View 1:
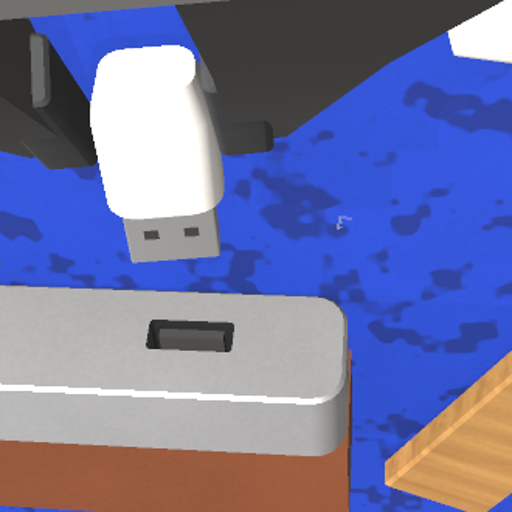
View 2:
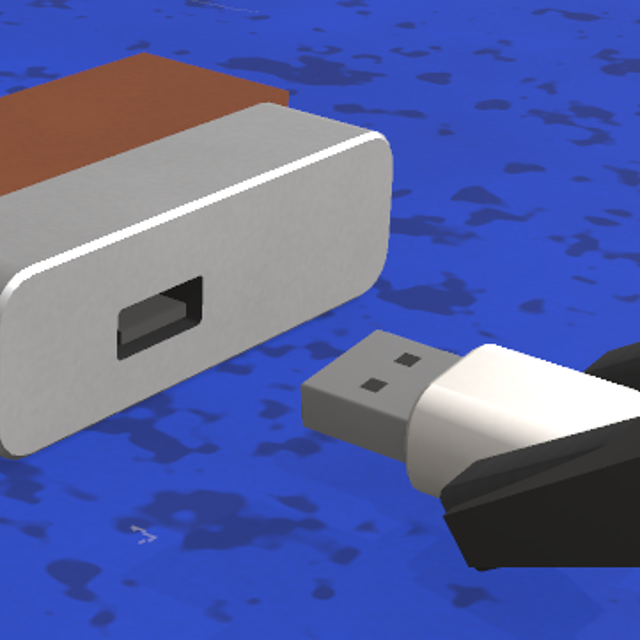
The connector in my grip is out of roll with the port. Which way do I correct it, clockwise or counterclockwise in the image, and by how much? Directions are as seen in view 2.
Clockwise, by 8°.
